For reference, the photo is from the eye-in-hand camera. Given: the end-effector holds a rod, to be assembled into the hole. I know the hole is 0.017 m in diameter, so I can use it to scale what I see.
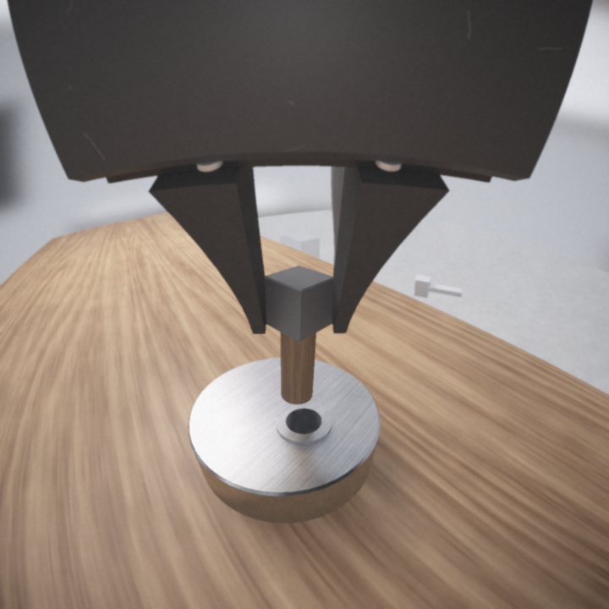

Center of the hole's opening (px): (303, 420)
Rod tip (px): (296, 393)
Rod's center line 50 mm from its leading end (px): (299, 289)
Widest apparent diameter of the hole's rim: 36 px
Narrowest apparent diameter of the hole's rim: 26 px
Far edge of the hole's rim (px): (303, 408)
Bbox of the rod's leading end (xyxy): [281, 383, 312, 404]
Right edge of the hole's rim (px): (321, 419)
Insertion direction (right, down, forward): [0.01, 0.90, 0.43]
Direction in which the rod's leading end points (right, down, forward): [-0.03, 0.90, 0.43]
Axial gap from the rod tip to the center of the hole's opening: 14.0 mm
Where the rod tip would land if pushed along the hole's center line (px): (297, 415)
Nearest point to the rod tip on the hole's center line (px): (303, 399)
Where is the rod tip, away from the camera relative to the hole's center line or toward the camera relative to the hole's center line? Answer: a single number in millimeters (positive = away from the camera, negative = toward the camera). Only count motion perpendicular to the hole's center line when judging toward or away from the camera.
3.6
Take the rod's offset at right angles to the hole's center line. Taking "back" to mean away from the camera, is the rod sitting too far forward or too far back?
too far back
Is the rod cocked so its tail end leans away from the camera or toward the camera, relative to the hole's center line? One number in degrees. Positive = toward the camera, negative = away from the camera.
0
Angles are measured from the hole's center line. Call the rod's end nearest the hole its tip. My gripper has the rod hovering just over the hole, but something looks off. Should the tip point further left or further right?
Further right.
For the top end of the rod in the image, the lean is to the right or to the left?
right
